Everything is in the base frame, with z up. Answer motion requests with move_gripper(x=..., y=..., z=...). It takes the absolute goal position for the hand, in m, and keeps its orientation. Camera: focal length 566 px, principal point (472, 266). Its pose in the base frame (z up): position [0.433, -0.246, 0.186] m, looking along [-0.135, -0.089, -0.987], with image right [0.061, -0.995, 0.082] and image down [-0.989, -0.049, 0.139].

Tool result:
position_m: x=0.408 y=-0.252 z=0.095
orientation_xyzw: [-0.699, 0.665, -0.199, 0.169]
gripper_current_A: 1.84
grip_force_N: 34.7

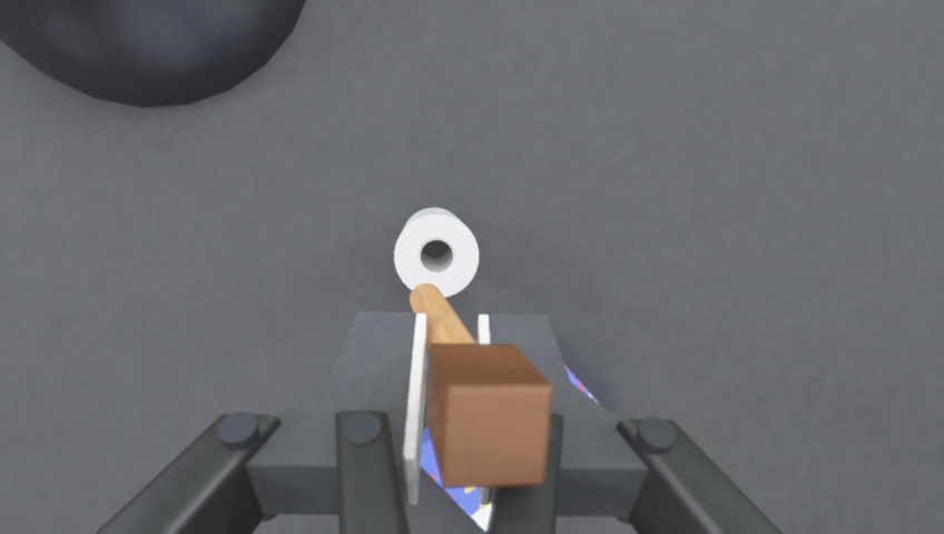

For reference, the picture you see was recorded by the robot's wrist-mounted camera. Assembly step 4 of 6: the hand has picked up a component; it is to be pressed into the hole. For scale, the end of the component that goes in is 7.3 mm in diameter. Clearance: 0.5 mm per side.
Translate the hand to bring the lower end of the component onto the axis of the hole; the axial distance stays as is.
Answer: move_gripper(x=0.416, y=-0.254, z=0.095)
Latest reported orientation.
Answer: [-0.699, 0.665, -0.199, 0.169]
